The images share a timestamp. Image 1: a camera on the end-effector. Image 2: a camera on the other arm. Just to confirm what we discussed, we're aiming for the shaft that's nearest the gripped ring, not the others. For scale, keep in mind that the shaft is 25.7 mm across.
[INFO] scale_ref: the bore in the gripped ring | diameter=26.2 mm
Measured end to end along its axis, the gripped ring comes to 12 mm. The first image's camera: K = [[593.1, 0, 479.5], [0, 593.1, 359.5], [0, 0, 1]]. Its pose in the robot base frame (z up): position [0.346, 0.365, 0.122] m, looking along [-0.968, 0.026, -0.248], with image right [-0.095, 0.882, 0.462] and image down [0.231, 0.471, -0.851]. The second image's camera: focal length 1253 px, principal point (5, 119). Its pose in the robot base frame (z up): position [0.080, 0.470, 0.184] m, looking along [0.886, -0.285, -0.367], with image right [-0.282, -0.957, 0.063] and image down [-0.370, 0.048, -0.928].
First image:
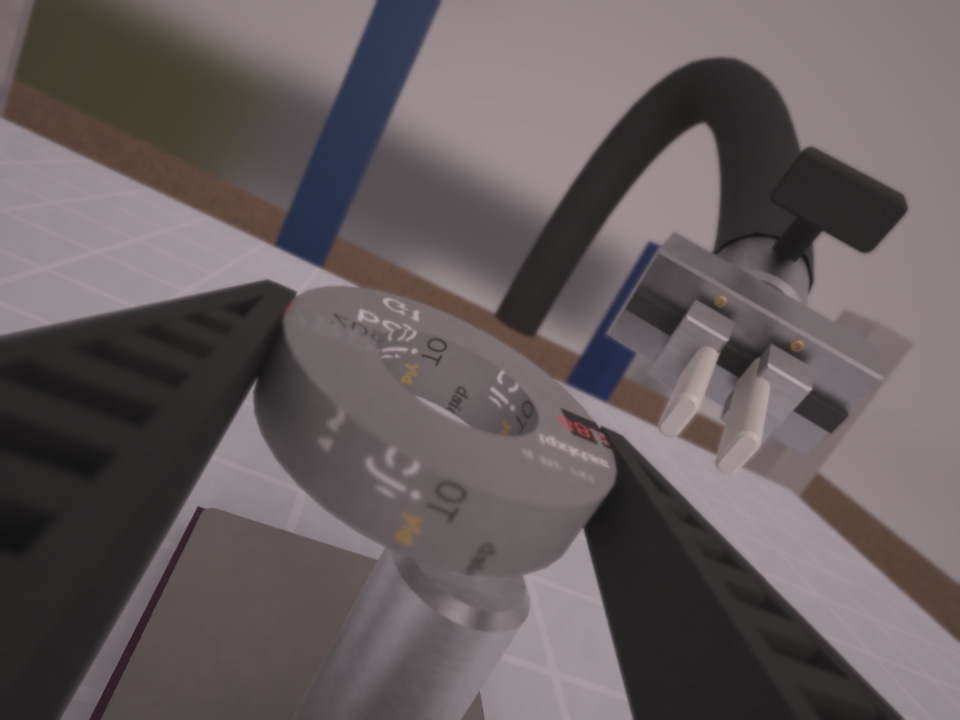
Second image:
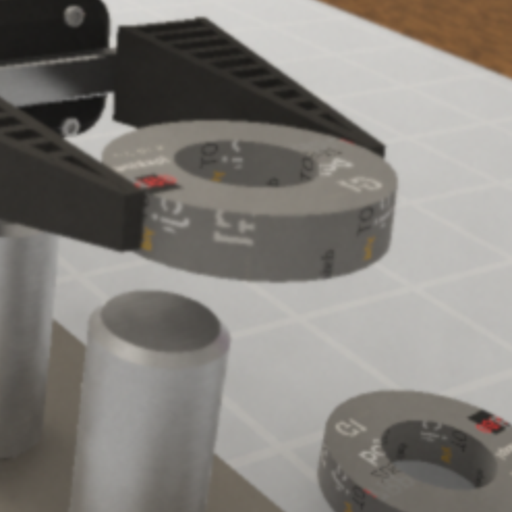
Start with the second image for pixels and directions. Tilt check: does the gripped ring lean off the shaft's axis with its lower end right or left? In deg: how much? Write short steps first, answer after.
Lower end at (241, 224)
10 mm back along its center line: (246, 171)
If it were straight, that would be at (249, 173)
The difference has a component of 3.1 px left
At about 5.71 px/mm, that's 3.1 / 5.71 = 0.5 mm
Its tail end leans asin(0.5 / 10) = 3° that way, so its lower end points right
So: 3° right
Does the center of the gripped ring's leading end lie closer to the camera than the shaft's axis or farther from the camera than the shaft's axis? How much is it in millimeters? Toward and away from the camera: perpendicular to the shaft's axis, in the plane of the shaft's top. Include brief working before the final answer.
The second image: lower end at (241, 224), shaft at (160, 319)
The first image: lower end at (425, 441), shaft at (467, 559)
Let g be the gap along the axis, d the offset away from the second image's camera, and s the offset to the right in the second image
s ≈ 12.1 mm
In the second image it looks 19.0 mm out along the axis: 0.87 g + 0.5 d - 0.01 s = 19.0
In the first image it looks 11.1 mm out along the axis: 0.86 g - 0.49 d + 0.16 s = 11.1
Solving: g = 16.3 mm, d = 9.9 mm
So: 9.9 mm farther
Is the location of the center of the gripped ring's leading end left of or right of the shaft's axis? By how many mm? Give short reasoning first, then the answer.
Lower end at (241, 224), shaft at (160, 319)
Gap along the axis ≈ 16.5 mm
Pushed straight on, it lands at (230, 304)
Its miss has a component of 66.8 px right
Scale that way ≈ 5.54 px/mm
Offset = 66.8 / 5.54 = 12.1 mm
So: 12.1 mm right
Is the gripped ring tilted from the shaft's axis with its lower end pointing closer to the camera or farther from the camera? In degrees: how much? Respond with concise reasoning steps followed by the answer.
Lower end at (241, 224)
10 mm back along its center line: (246, 171)
If it were straight, that would be at (249, 173)
The difference has a component of 1.7 px farther from the camera
At about 2.18 px/mm, that's 1.7 / 2.18 = 0.8 mm
Its tail end leans asin(0.8 / 10) = 5° that way, so its lower end points closer to the camera
So: 5° closer
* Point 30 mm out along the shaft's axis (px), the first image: (557, 408)
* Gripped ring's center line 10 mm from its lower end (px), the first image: (455, 388)
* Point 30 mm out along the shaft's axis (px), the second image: (179, 167)
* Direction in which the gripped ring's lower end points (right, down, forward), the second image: [-0.02, 0.96, 0.29]
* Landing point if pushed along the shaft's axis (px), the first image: (380, 525)
